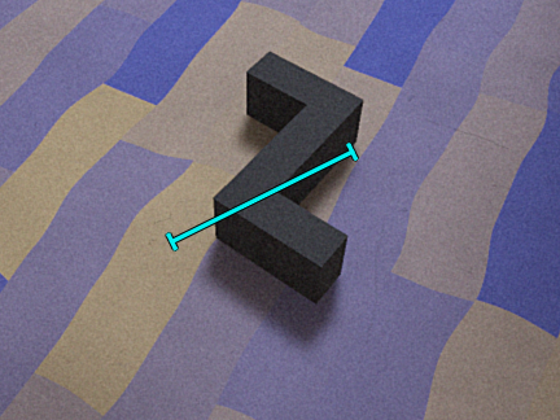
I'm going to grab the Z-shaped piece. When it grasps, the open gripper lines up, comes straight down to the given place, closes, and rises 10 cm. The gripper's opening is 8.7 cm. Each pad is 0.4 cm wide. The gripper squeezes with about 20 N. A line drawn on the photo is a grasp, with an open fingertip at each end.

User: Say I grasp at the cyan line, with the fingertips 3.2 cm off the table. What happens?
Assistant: The fingers miss it, and close on air.
